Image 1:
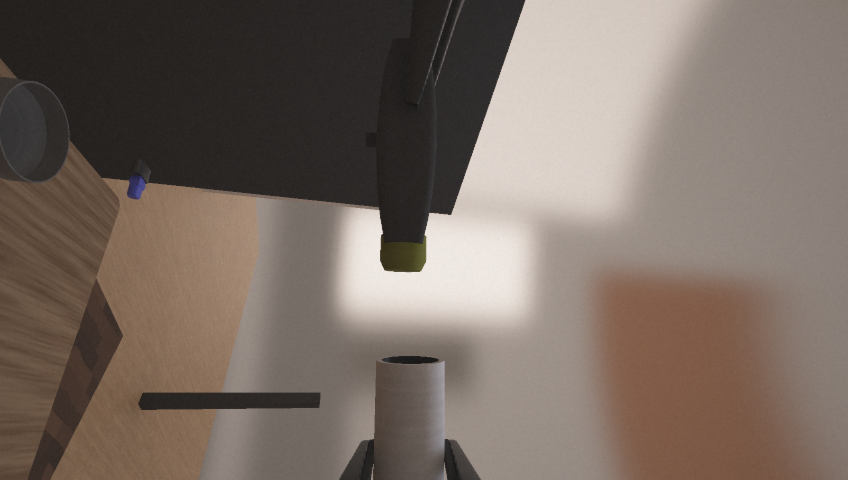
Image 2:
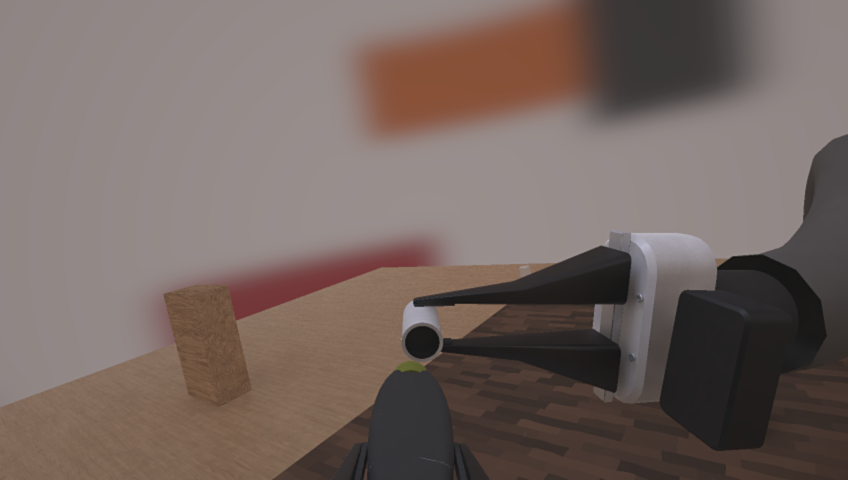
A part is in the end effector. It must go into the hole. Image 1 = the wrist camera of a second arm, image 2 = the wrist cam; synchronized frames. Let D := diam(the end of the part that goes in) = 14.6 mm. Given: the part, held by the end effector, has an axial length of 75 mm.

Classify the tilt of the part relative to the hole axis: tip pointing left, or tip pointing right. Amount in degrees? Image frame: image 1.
Left, 1 deg
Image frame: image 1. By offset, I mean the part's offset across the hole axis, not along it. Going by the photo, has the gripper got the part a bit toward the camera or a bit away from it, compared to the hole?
A bit away from the camera, 5.4 mm.
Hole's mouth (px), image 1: (410, 359)
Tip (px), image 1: (402, 270)
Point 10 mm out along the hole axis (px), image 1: (410, 324)
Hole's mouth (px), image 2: (422, 342)
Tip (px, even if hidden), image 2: (410, 374)
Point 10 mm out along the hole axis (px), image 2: (422, 351)
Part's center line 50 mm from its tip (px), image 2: (410, 457)
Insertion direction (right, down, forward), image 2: [-0.03, -0.15, 0.99]
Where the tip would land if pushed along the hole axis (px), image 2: (410, 347)
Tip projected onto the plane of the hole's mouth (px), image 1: (401, 357)
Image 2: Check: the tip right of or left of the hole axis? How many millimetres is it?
Left, 5.5 mm
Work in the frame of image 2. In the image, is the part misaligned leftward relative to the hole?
Yes
